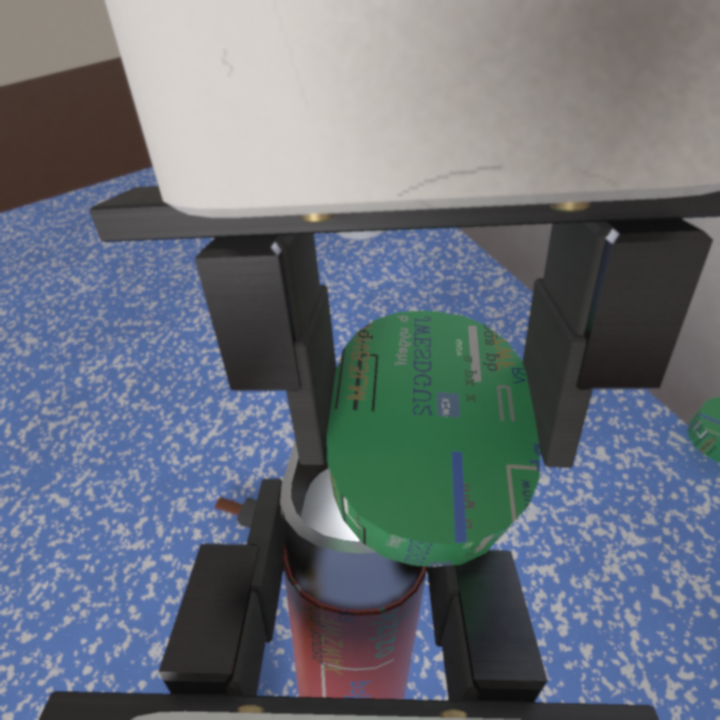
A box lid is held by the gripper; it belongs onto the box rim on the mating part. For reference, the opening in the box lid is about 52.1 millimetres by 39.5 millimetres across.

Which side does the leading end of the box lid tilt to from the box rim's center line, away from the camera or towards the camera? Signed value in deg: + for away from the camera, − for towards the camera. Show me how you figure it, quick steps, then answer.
If it were straight, the box lid would be seen about 47° from end-on
It's seen about 26° from end-on
Its tail end leans 47 - 26 = 21° towards the camera, so its leading end points away from the camera
=> 21
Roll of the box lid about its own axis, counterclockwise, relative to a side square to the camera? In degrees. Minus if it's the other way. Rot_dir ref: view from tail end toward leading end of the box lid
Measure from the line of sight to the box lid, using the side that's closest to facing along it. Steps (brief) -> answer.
Across its leading end, its midline runs from x=336, y=438 to x=511, y=451
Square to the camera, that would run from x=339, y=423 to x=511, y=468
So it's rolled about 12° counterclockwise
=> 12
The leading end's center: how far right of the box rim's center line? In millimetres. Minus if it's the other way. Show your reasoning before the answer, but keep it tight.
Leading end at x=422, y=445, box rim at x=359, y=466
Gap along the axis ≈ 9.9 mm
Pushed straight on, it lands at x=419, y=473
Its miss has a component of 59.5 px right
Scale that way ≈ 3.84 px/mm
Offset = 59.5 / 3.84 = 15.5 mm
=> 15.5
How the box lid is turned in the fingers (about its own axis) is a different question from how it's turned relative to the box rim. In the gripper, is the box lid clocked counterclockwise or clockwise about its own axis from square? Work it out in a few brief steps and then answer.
Across its leading end, its midline runs from x=336, y=438 to x=511, y=451
Square in the fingers, that would run from x=335, y=441 to x=511, y=449
So it's rolled about 2° clockwise
=> clockwise
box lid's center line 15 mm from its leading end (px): x=429, y=415
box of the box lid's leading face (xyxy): [332, 355, 515, 565]
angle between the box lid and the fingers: 21°
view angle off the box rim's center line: 43°
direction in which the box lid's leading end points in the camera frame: [0.01, 0.59, 0.81]
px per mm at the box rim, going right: 3.8
